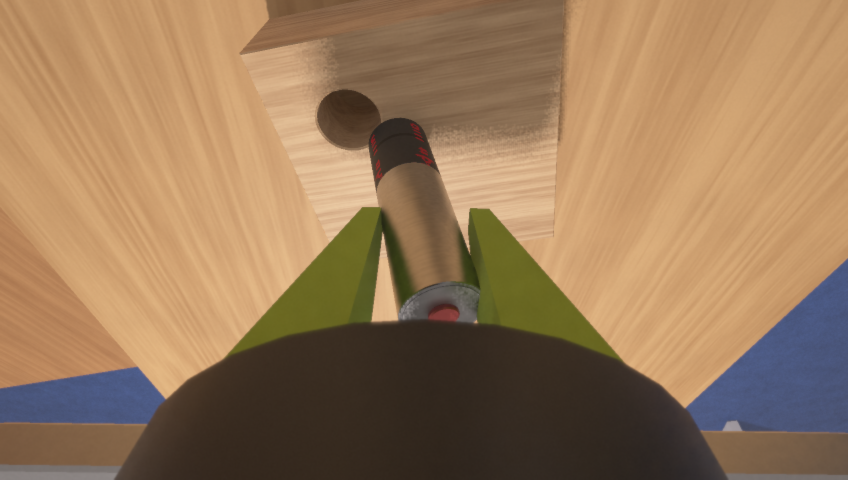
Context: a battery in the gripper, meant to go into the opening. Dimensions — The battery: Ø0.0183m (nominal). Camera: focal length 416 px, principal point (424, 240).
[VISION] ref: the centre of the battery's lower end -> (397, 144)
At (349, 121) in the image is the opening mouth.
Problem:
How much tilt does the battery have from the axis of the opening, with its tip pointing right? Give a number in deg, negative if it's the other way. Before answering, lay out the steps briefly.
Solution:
Tip at (397, 144)
50 mm back along its center line: (428, 259)
If it were straight, that would be at (386, 261)
The difference has a component of 40.8 px right
At about 4.39 px/mm, that's 40.8 / 4.39 = 9.3 mm
Its rear end leans asin(9.3 / 50) = 11° that way, so its tip points left
Answer: -11
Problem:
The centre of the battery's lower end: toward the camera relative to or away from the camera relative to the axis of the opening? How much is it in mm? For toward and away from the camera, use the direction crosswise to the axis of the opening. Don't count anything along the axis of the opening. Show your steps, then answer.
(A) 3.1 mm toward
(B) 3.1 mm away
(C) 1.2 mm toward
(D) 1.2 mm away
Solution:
Tip at (397, 144), opening at (349, 121)
Gap along the axis ≈ 1.7 mm
Pushed straight in, it lands at (398, 141)
Its miss has a component of 8.9 px away from the camera
Scale that way ≈ 2.87 px/mm
Offset = 8.9 / 2.87 = 3.1 mm
Answer: B
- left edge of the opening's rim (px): (316, 114)
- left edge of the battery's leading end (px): (368, 140)
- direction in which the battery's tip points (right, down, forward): [-0.18, -0.68, 0.71]
